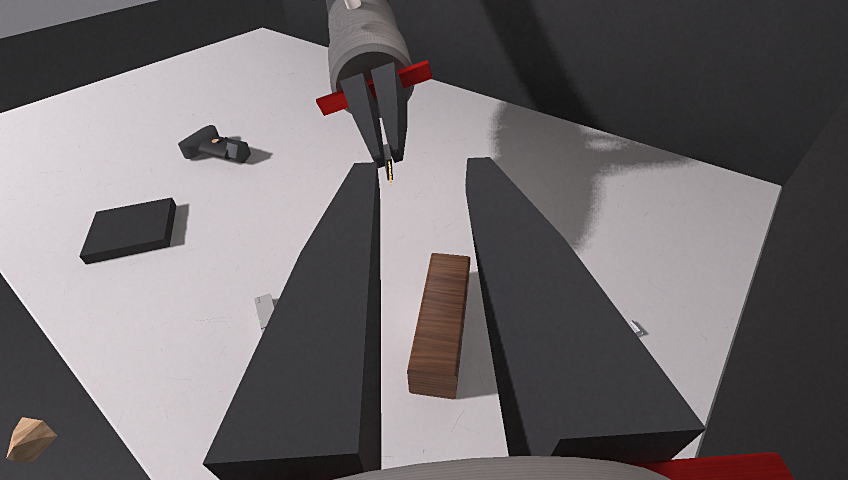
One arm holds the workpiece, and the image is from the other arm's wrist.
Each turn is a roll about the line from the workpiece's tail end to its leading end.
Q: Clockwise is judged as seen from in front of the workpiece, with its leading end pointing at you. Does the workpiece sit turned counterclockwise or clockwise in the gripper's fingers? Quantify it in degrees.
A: Clockwise, 15°
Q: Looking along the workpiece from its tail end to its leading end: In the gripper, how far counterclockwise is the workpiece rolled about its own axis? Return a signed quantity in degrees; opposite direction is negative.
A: +15
